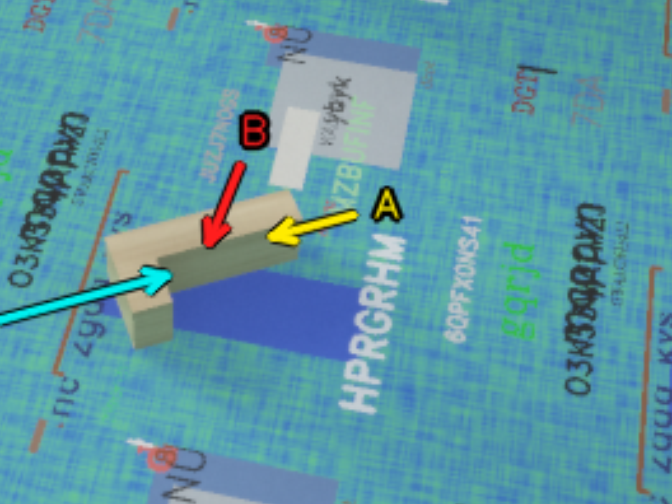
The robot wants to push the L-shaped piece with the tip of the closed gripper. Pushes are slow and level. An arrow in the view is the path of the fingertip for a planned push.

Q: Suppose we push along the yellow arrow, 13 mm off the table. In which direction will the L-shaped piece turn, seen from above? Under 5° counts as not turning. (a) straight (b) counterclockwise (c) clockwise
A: a

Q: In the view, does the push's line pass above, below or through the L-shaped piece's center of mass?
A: Through it

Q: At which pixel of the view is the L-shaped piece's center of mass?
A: (191, 260)
